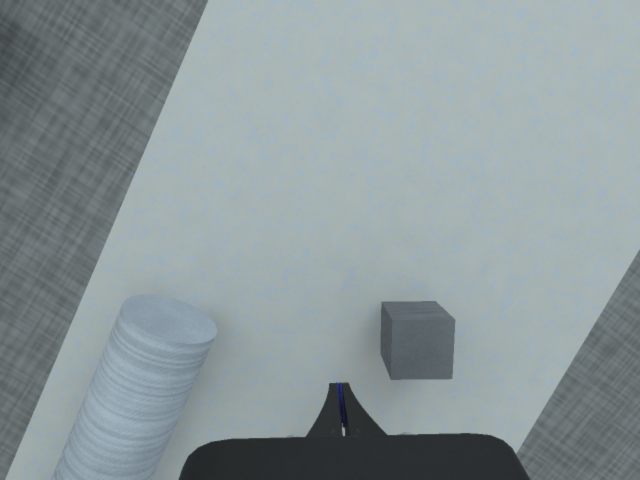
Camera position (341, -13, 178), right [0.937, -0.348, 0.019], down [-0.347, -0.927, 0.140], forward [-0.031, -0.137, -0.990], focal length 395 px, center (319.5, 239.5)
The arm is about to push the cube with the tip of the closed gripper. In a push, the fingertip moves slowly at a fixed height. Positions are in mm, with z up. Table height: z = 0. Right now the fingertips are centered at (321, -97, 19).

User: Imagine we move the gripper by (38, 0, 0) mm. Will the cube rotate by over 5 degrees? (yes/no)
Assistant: yes

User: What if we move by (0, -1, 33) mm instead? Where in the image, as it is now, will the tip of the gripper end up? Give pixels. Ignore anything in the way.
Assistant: (345, 435)

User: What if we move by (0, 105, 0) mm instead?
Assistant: (247, 152)
